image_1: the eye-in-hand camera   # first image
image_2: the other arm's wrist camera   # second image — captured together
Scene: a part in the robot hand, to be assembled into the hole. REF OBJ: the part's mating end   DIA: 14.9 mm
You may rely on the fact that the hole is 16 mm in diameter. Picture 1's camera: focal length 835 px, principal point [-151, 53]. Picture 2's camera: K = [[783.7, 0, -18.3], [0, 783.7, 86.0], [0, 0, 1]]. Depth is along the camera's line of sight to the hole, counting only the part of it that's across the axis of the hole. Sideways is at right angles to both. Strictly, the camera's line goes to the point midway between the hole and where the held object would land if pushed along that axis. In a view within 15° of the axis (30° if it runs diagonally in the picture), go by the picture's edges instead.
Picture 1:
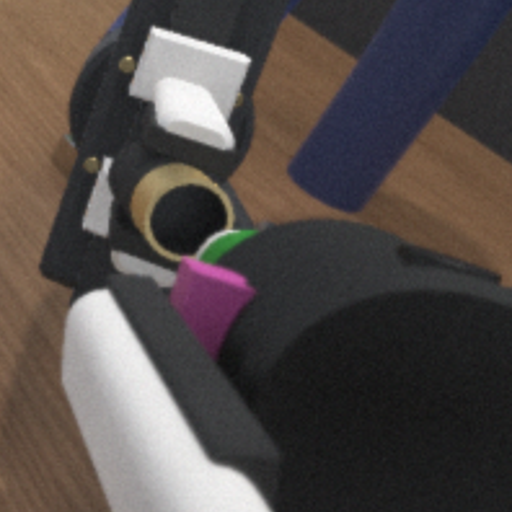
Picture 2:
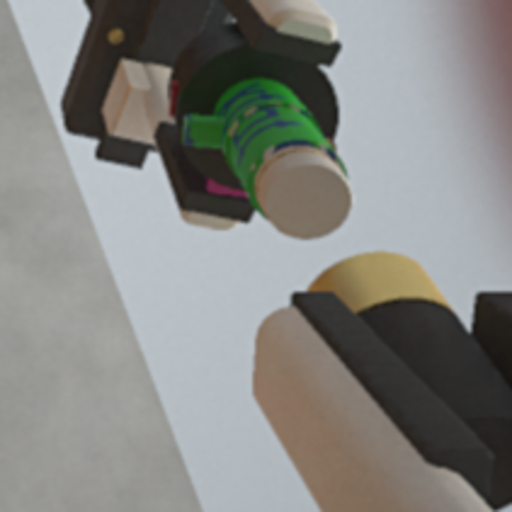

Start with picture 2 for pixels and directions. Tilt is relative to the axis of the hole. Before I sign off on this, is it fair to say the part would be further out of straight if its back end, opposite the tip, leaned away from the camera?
Yes

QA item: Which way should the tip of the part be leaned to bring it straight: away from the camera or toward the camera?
The tip should be leaned 15° away from the camera.

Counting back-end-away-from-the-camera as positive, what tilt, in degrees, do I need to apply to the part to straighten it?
-15 degrees
